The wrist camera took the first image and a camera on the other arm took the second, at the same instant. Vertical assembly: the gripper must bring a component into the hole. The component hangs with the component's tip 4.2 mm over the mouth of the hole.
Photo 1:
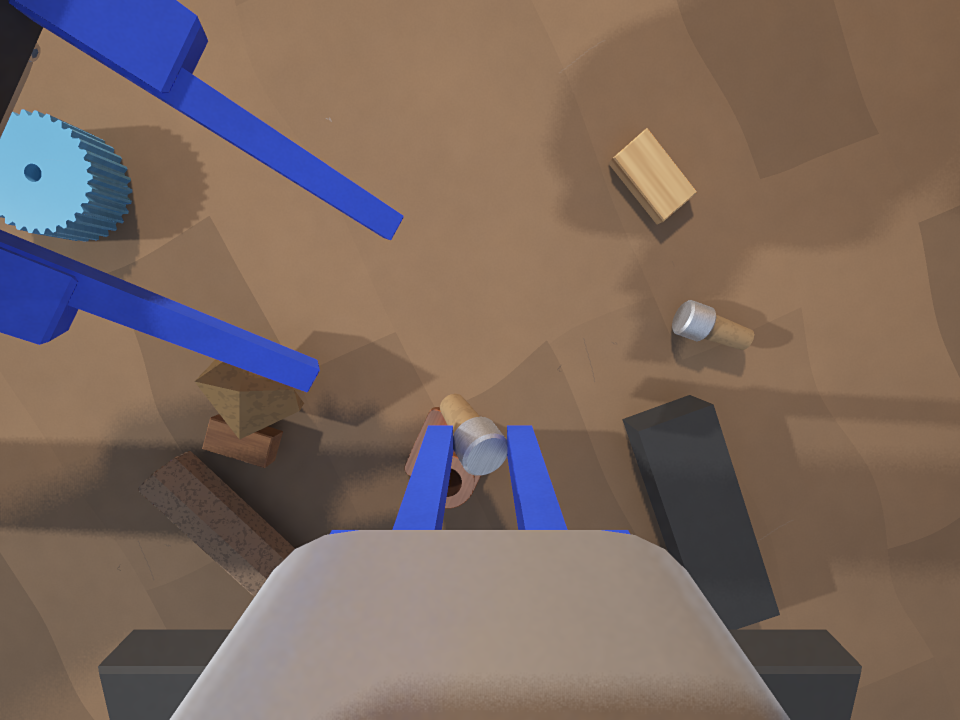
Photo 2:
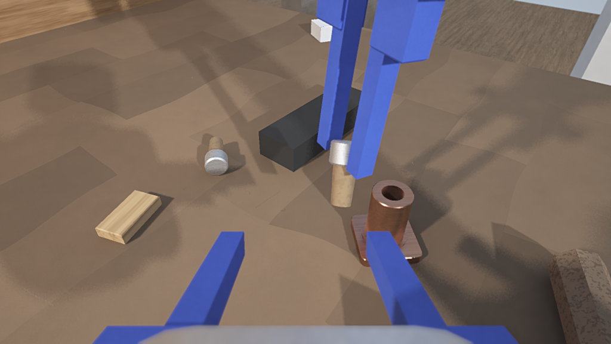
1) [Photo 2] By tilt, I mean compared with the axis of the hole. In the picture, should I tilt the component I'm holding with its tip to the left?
Yes

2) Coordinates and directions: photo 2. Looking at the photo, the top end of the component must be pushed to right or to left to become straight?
right

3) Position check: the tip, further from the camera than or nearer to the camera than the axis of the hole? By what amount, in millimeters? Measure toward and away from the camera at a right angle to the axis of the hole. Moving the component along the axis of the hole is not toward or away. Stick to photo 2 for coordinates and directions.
21 mm nearer

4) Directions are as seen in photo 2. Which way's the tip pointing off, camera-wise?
Toward the camera.

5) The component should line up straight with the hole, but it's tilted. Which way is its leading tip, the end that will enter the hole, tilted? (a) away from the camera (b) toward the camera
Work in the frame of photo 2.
b
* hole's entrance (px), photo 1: [446, 482]
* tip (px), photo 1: [452, 405]
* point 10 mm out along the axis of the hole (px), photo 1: [444, 493]
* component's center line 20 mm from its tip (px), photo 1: [472, 435]
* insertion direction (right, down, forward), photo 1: [0.00, -0.12, 0.99]
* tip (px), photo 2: [340, 204]
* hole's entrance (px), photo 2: [392, 192]
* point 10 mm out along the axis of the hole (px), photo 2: [396, 178]
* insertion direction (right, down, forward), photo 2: [-0.02, 0.77, 0.63]
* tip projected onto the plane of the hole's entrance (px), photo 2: [340, 210]
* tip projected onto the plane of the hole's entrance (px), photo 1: [453, 402]
